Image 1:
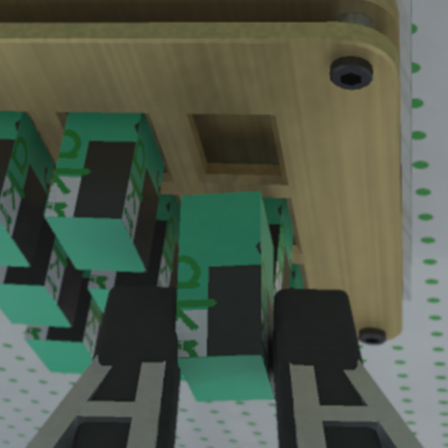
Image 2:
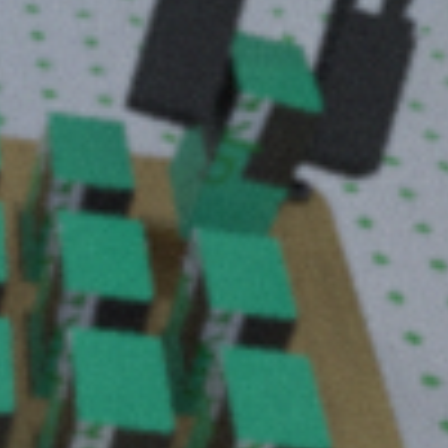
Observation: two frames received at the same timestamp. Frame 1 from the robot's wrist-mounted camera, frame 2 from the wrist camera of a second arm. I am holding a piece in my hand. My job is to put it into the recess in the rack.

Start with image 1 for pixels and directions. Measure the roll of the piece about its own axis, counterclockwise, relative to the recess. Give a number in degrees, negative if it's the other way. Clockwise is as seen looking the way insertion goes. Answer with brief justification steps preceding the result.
Across its leading end, its midline runs from (191, 223) to (266, 219)
Matched to the recess, that would run from (191, 223) to (266, 219)
So it's rolled about 0°
Answer: 0
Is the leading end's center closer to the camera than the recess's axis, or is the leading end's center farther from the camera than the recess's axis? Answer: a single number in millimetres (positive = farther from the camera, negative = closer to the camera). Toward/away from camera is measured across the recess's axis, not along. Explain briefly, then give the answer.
Image 1: leading end at (228, 221), recess at (235, 150)
Image 2: leading end at (212, 212), recess at (192, 261)
Let g be the gap along the axis, d the offset away from image 1's camera, and s the offset to the right in image 1
s ≈ 0.3 mm
In image 1 it looks 9.6 mm out along the axis: 0.86 g + 0.51 d = 9.6
In image 2 it looks 6.8 mm out along the axis: 0.83 g - 0.56 d + 0.05 s = 6.8
Solving: g = 9.8 mm, d = 2.4 mm
Answer: 2.4
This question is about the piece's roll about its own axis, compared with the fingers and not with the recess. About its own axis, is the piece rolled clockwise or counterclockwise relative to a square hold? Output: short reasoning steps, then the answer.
Across its leading end, its midline runs from (191, 223) to (266, 219)
Square in the fingers, that would run from (190, 220) to (267, 221)
So it's rolled about 8° counterclockwise
Answer: counterclockwise
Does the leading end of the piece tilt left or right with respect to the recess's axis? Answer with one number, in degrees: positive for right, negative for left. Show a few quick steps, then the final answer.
Leading end at (228, 221)
20 mm back along its center line: (227, 363)
If it were straight, that would be at (211, 362)
The difference has a component of 15.6 px right
At about 7.95 px/mm, that's 15.6 / 7.95 = 2.0 mm
Its tail end leans asin(2.0 / 20) = 6° that way, so its leading end points left
Answer: -6
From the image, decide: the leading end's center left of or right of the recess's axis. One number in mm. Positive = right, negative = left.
0.3
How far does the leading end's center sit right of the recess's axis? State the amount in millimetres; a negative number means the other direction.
0.3
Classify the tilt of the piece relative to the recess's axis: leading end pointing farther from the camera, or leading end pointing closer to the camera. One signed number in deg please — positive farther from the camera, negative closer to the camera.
1
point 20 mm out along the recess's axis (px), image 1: (218, 283)
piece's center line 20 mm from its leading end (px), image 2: (267, 83)
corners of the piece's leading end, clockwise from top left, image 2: (167, 169), (241, 186), (258, 257), (180, 239)
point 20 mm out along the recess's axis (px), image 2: (230, 136)
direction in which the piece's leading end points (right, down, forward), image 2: [-0.26, 0.78, 0.56]
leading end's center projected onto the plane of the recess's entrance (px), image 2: (193, 272)
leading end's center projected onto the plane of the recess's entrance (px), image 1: (236, 159)
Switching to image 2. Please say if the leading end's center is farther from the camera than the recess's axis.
no
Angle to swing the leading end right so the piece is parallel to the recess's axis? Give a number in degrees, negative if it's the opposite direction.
6
